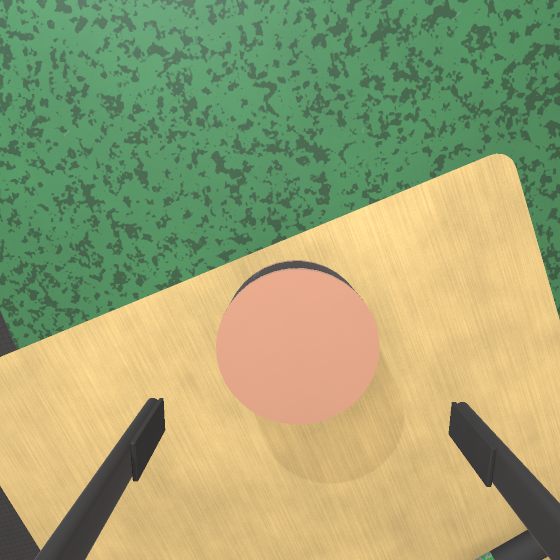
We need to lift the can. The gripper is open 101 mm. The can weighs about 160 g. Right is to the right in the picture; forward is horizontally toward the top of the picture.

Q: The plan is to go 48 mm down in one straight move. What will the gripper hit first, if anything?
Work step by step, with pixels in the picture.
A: Path of the gripper's tip: (306, 415) to (300, 361)
Height above the table: 98 mm to 51 mm
Nothing is in the way.
Answer: Nothing
